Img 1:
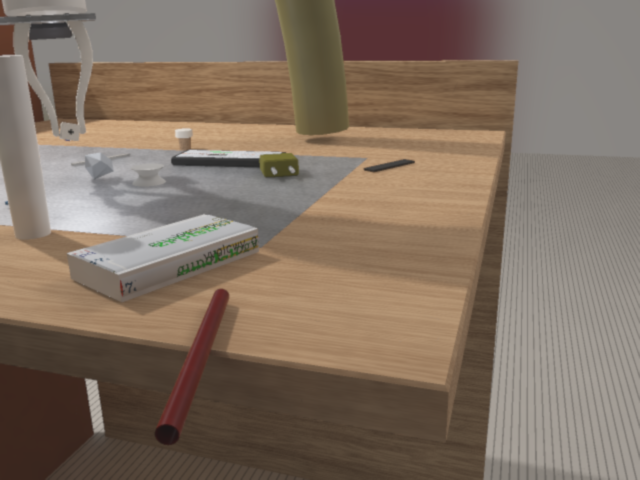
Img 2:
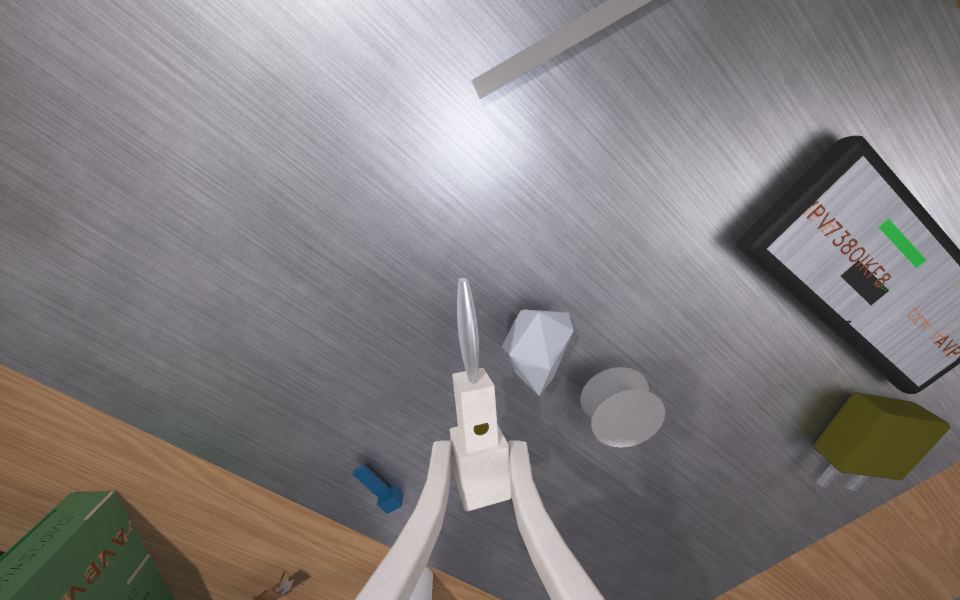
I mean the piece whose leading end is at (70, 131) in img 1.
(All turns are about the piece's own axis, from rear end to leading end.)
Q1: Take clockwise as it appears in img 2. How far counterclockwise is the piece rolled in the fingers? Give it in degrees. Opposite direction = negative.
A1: 15
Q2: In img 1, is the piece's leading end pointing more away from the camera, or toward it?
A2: toward
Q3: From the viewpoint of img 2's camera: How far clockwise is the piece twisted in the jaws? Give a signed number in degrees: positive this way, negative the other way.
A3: -15
